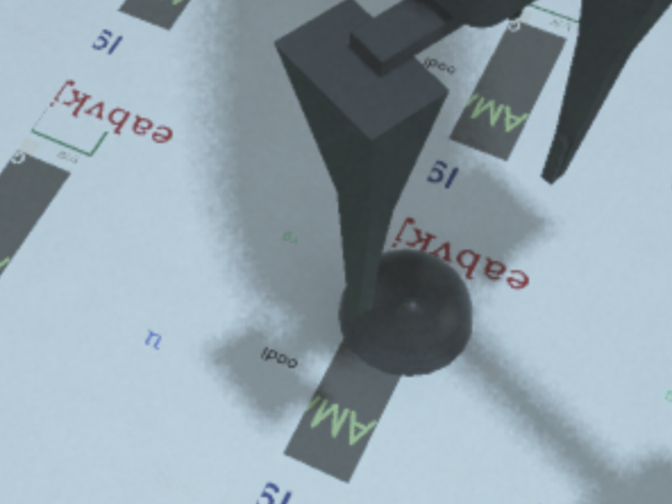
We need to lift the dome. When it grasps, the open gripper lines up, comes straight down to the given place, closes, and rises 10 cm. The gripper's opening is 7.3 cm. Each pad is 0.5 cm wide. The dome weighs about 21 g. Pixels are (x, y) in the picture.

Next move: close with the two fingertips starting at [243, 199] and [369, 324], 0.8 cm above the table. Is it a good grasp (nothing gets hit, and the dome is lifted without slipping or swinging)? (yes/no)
no
